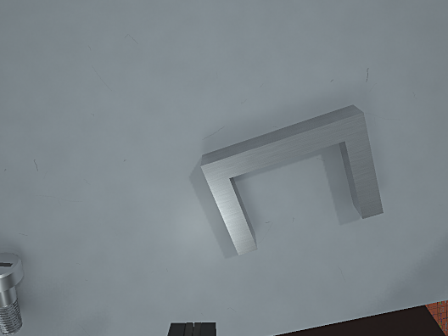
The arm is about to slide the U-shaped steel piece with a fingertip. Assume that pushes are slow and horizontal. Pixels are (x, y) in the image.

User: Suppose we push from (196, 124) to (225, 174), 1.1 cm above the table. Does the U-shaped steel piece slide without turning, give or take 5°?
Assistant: No
